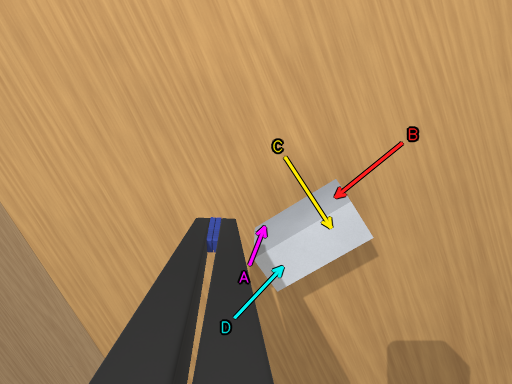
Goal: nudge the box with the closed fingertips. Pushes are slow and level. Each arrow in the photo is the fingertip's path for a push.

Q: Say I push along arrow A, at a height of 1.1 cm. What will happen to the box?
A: It slides, and turns clockwise by about 10° (seen from above).
